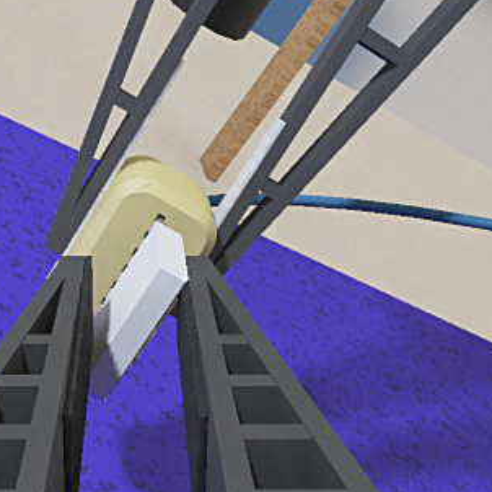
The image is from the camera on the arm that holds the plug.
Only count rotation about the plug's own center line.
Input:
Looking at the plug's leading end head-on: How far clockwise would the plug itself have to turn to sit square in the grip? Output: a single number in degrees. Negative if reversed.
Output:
31
